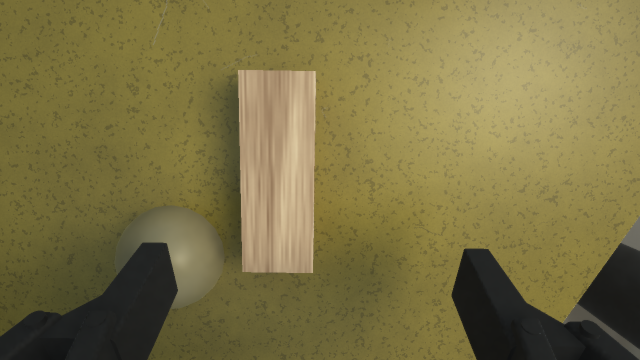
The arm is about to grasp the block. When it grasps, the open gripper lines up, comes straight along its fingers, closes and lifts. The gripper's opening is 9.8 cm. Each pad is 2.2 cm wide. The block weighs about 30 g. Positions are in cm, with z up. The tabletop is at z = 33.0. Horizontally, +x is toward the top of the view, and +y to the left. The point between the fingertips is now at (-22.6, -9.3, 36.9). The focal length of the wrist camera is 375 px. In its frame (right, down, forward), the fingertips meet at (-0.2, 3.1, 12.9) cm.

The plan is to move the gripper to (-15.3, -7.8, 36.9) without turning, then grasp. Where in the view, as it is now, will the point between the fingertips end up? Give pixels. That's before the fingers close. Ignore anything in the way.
(268, 51)

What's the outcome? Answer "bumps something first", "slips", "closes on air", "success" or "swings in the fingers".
closes on air

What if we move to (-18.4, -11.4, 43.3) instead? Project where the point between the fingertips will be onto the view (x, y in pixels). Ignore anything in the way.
(446, 188)

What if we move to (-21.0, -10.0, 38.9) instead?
(339, 247)

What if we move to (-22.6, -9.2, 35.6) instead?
(312, 256)

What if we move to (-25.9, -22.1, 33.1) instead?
(594, 305)

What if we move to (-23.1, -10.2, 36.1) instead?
(341, 275)
